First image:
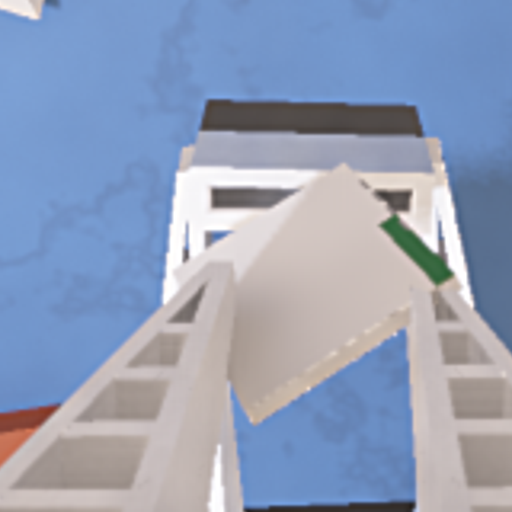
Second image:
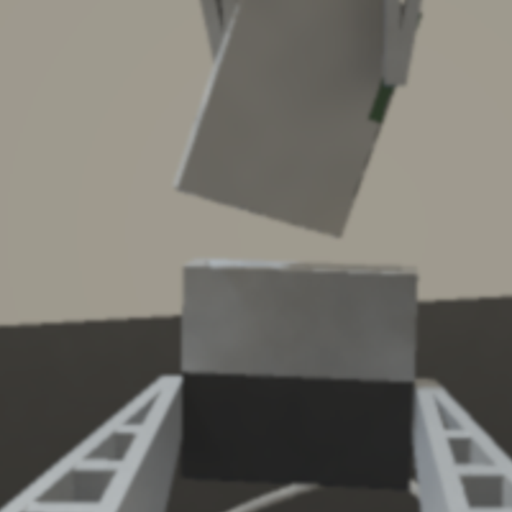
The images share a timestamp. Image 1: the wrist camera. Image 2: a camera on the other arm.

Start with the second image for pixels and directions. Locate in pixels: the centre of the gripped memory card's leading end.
[259, 214]

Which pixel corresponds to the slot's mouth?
[302, 266]

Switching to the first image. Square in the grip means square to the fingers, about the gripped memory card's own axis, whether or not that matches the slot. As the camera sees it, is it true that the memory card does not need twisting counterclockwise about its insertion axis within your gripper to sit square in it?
Yes

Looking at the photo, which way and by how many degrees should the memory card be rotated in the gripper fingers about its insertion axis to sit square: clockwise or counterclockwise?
clockwise, 26°

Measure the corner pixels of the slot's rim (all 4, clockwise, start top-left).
[211, 188], [412, 193], [411, 215], [210, 210]

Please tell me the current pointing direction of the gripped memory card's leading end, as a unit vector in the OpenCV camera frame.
[-0.35, -0.27, 0.90]

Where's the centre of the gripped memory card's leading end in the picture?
[262, 222]

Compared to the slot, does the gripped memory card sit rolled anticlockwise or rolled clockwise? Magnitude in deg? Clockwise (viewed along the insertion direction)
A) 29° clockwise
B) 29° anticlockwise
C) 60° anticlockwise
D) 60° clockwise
B

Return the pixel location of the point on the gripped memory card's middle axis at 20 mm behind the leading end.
[316, 295]

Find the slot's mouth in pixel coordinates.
[311, 201]

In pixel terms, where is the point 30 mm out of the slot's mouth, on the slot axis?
[313, 314]

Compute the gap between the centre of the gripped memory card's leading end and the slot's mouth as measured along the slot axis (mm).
6.6

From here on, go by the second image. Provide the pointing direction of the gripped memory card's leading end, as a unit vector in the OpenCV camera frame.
[-0.34, 0.93, 0.11]

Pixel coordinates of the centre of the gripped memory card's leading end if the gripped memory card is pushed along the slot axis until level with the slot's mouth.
[258, 264]

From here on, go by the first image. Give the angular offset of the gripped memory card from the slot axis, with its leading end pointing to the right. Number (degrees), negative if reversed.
-18

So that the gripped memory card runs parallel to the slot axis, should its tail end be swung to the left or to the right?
Left

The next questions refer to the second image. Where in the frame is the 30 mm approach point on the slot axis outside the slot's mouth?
[308, 33]

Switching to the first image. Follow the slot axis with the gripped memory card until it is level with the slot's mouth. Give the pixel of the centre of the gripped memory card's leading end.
[264, 201]
